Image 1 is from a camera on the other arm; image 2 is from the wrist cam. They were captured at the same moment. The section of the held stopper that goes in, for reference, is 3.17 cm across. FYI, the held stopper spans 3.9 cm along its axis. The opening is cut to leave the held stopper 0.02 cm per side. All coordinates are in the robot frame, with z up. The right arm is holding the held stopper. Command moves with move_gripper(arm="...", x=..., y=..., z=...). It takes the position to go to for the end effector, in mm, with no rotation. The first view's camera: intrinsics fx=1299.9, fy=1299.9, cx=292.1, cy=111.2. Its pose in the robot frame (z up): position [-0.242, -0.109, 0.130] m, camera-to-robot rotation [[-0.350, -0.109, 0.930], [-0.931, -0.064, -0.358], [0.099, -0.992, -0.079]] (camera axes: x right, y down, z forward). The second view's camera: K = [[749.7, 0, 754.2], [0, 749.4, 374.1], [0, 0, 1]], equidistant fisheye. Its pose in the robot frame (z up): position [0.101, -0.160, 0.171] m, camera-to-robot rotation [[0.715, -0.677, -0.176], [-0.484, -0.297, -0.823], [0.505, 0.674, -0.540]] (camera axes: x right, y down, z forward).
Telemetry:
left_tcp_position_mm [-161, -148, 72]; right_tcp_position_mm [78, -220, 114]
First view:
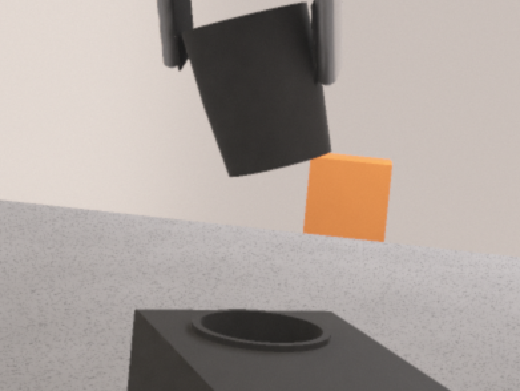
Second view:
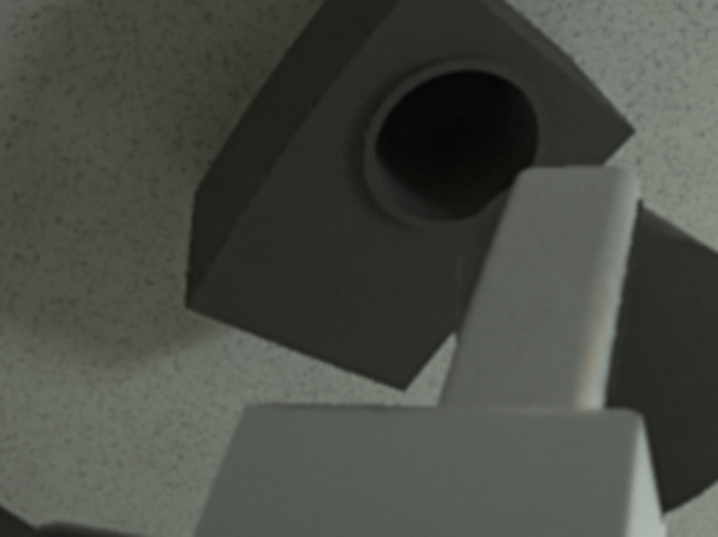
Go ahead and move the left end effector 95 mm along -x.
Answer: move_gripper(arm="left", x=-256, y=-148, z=72)
